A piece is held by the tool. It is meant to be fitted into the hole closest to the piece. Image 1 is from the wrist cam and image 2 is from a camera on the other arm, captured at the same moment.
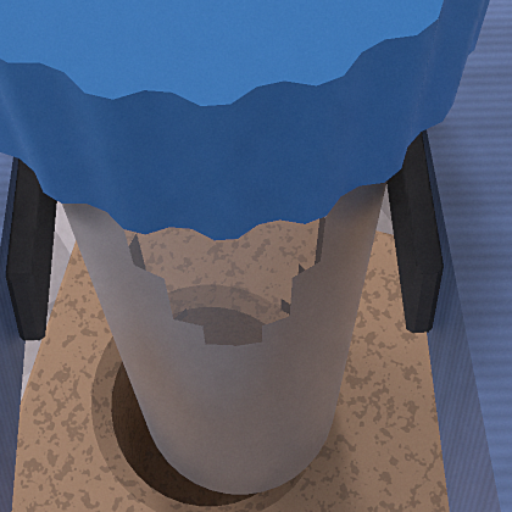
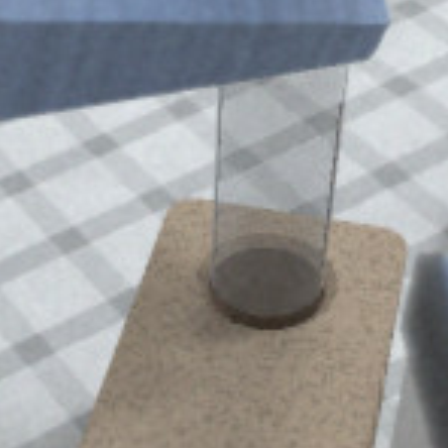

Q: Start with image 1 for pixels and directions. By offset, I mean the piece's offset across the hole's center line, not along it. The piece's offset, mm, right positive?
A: 2.6 mm
